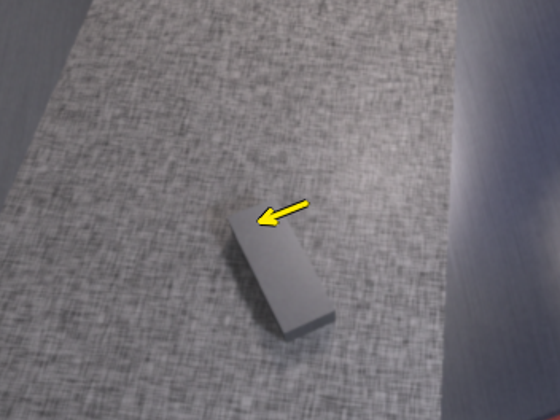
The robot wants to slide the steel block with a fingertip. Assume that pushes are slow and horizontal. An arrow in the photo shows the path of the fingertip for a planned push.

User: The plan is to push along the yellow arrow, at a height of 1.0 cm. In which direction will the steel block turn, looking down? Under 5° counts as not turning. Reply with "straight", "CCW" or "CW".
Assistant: CCW
